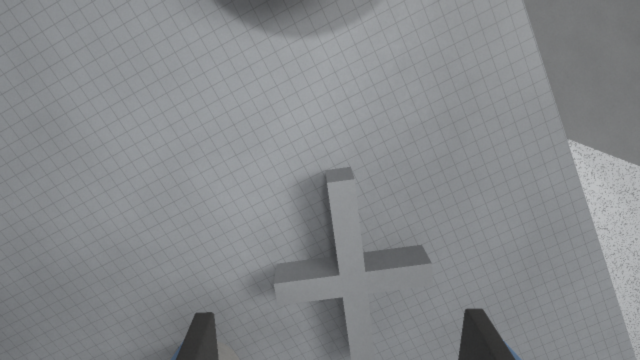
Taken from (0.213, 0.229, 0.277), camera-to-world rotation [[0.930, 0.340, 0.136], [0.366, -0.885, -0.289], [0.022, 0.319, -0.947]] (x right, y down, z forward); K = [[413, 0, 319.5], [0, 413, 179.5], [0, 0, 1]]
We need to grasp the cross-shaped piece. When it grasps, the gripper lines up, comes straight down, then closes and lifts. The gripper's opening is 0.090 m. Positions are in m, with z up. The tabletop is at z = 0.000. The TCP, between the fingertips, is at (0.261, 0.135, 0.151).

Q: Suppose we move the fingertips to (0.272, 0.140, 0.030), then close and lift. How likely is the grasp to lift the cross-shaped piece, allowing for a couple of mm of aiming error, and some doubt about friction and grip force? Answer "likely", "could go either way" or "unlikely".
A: unlikely

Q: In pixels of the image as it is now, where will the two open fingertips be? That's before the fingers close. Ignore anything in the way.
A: (275, 210) and (414, 209)
